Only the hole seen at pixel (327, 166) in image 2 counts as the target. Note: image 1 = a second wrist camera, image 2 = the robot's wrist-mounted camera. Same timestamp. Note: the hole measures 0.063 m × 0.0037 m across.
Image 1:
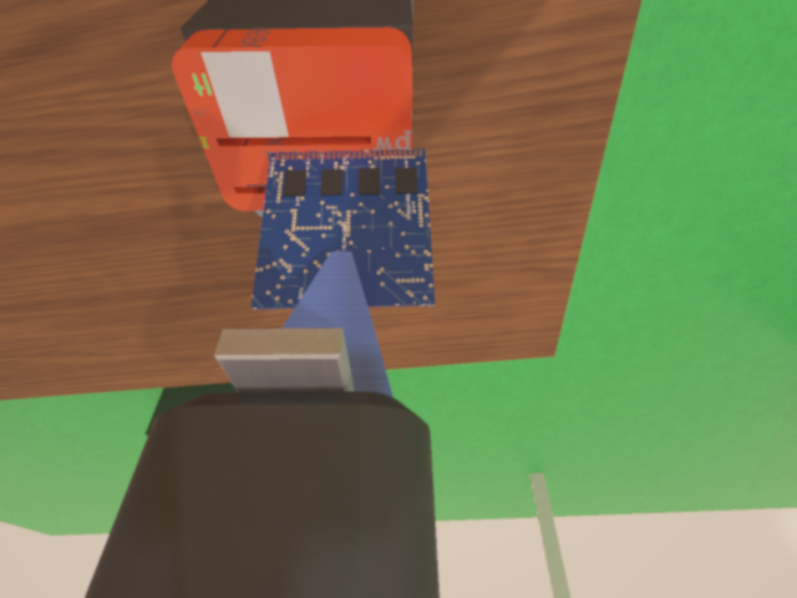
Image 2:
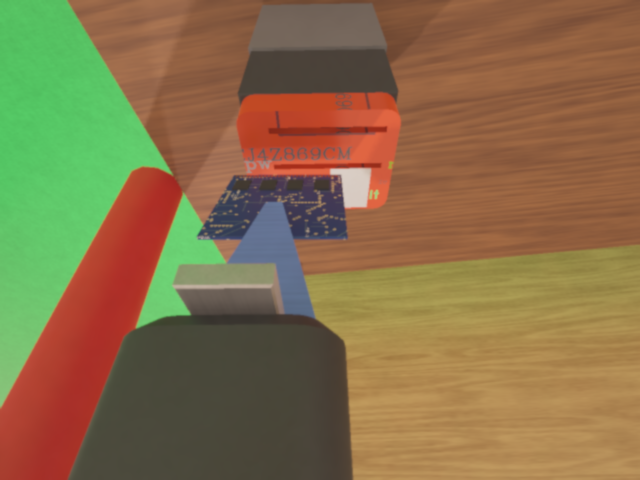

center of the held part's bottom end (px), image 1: [348, 151]
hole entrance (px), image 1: [294, 141]
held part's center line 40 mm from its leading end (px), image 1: [345, 238]
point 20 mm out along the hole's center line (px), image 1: [285, 168]
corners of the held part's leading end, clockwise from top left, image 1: [273, 152], [422, 148], [422, 151], [274, 154]
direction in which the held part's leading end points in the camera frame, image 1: [-0.02, -0.92, 0.40]
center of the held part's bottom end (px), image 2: [287, 175]
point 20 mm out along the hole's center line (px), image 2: [328, 188]
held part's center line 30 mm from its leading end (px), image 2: [281, 198]
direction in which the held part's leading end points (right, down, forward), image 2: [0.01, -0.54, 0.84]
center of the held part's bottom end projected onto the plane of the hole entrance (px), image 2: [288, 166]
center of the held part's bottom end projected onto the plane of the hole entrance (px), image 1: [349, 140]
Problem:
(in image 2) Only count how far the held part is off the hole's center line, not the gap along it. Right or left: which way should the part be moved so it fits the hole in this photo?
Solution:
right
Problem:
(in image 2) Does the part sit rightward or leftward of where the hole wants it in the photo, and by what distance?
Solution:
Leftward, 23 mm
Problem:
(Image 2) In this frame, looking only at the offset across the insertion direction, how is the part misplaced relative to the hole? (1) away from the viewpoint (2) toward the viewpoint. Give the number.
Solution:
1
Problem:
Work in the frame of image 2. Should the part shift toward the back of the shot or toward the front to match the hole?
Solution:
Toward the front
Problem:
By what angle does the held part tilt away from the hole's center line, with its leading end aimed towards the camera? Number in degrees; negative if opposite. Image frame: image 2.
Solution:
-17
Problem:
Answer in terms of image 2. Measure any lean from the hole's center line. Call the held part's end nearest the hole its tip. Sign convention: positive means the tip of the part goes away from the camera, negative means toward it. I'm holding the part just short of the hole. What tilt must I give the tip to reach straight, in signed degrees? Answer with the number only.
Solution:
-17
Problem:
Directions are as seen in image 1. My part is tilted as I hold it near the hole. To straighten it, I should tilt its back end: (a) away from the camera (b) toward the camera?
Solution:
b
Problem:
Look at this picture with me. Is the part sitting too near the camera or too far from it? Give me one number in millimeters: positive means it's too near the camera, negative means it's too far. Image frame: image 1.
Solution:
+8 mm
